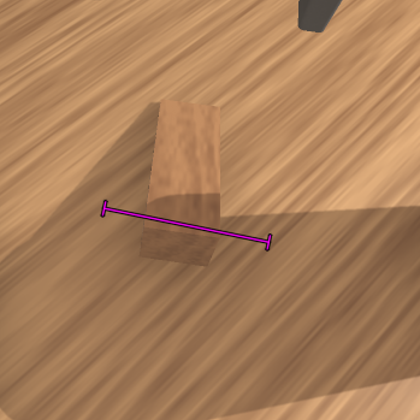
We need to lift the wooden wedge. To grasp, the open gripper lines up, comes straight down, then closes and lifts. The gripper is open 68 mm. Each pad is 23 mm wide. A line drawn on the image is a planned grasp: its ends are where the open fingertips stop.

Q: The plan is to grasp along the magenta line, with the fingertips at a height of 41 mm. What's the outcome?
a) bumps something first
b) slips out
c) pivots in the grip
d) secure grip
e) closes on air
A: e
